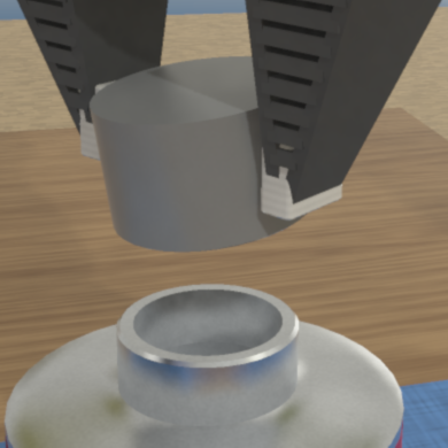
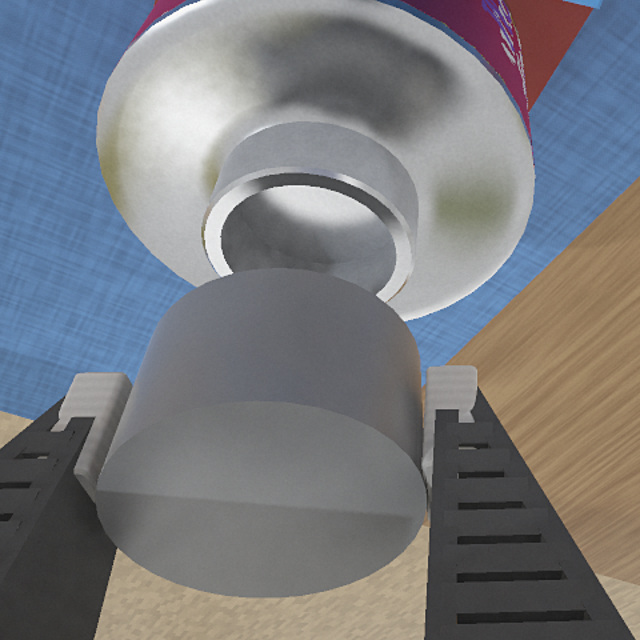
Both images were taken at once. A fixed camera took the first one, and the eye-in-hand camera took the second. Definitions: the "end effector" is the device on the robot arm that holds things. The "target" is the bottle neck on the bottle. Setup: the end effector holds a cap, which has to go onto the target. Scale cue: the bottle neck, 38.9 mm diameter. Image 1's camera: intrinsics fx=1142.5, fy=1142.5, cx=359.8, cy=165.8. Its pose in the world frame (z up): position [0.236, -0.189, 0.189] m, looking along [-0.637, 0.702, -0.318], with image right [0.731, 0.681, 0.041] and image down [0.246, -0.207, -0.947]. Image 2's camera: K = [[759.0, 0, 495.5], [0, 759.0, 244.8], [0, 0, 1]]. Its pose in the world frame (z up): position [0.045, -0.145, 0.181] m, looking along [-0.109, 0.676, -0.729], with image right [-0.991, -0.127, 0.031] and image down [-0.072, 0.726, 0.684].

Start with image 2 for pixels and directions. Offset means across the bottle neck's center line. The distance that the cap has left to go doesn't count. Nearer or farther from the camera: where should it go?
nearer
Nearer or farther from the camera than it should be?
farther
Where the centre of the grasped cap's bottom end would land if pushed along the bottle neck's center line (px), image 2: [311, 261]
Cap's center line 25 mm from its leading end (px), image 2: [268, 503]
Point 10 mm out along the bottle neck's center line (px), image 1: [208, 277]
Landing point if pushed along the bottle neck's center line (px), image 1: [215, 316]
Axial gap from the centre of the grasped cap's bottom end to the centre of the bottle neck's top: 25.4 mm
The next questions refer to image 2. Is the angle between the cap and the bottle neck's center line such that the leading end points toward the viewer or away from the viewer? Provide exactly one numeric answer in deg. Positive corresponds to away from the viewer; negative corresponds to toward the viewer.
8.3
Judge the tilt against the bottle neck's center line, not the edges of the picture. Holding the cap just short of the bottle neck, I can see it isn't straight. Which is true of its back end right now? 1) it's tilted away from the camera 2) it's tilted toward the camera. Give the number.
2
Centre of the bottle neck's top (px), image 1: [208, 320]
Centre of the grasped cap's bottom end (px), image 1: [215, 206]
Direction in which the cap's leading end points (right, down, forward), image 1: [0.10, 0.92, 0.37]
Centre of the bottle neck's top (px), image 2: [309, 253]
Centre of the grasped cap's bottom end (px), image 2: [288, 371]
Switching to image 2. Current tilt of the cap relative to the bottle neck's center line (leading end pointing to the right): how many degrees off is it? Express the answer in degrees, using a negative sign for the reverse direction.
-2.3
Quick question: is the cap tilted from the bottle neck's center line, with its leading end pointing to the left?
Yes
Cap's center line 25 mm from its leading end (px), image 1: [197, 93]
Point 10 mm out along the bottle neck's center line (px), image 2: [301, 292]
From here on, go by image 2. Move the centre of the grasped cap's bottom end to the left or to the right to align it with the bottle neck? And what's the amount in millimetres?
Left, 0.7 mm
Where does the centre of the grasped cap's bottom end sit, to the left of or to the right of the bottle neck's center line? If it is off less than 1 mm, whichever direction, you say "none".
none
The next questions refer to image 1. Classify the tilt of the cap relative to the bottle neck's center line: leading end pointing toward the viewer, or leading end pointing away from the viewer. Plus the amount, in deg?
Away, 2.2°
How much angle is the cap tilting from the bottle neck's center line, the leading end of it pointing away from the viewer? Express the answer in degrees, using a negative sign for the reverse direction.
2.2
